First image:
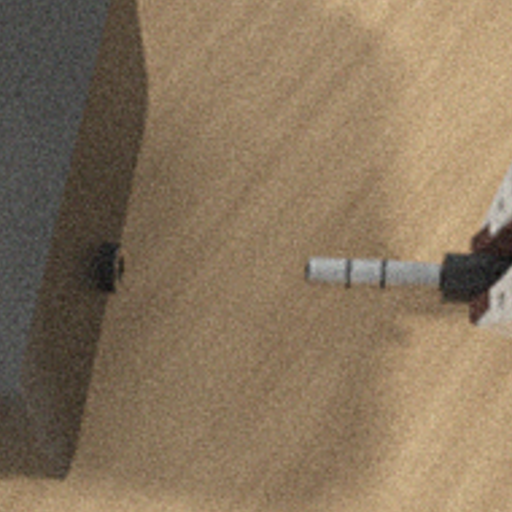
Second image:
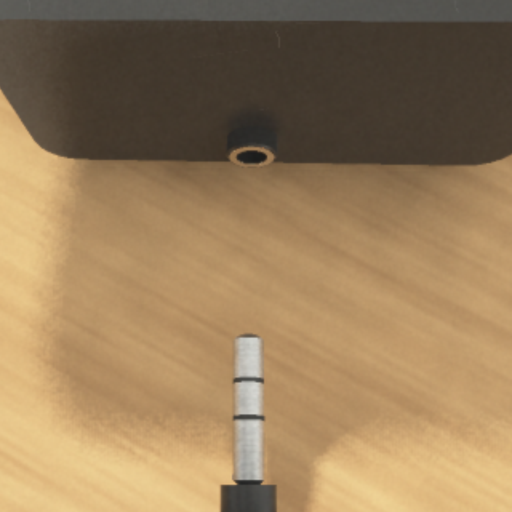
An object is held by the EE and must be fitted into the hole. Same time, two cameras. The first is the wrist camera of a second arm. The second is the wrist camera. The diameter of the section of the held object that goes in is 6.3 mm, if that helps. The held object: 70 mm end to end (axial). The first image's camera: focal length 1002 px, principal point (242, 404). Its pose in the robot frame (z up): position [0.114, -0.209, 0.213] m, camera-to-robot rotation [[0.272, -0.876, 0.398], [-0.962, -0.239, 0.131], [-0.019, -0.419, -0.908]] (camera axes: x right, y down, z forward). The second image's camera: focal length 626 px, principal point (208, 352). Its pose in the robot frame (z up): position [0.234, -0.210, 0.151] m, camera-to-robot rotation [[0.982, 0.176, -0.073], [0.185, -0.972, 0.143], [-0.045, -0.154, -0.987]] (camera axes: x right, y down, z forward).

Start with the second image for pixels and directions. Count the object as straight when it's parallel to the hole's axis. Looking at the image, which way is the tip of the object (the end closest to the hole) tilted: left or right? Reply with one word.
left
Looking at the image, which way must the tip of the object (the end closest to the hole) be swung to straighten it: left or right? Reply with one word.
right
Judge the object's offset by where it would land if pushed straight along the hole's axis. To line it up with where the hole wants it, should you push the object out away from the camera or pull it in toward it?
Push out
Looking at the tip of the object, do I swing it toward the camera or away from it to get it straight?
Toward
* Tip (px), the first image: (305, 271)
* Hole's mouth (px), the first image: (120, 269)
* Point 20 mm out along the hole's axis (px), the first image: (206, 278)
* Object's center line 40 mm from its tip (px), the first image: (489, 279)
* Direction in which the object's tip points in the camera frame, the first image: [-0.99, -0.06, 0.11]
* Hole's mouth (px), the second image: (251, 157)
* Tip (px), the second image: (248, 336)
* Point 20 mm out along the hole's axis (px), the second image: (249, 242)
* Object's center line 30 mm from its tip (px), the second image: (248, 484)
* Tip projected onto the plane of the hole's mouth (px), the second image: (254, 143)
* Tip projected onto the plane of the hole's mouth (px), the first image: (117, 252)
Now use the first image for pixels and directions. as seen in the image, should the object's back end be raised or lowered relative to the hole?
it should be lowered.
